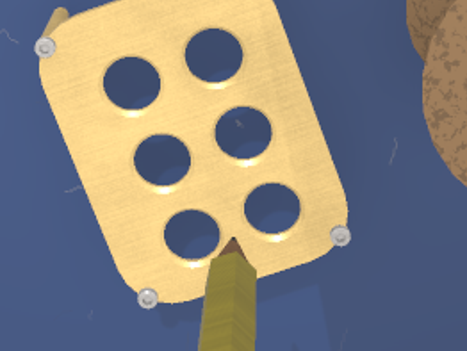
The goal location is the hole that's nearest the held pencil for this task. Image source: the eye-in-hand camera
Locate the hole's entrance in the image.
(213, 57)
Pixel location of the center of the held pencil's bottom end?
(233, 239)
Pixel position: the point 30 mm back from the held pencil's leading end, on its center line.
(227, 331)
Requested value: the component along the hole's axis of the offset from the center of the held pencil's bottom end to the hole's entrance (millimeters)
75.9 mm
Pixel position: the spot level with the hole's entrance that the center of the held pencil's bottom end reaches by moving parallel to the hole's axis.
(227, 71)
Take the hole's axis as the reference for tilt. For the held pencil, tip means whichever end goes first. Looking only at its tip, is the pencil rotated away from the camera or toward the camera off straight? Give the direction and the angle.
Away from the camera, 7.8°
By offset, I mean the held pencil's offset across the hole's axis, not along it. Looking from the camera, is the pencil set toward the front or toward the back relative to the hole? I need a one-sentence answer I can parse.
It is set toward the back.
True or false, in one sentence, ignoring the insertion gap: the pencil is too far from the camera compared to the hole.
True, it is too far from the camera.
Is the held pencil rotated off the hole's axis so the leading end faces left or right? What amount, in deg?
right, 3.2°
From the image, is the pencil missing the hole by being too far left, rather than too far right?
No
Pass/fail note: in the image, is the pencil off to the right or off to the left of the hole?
Off to the right
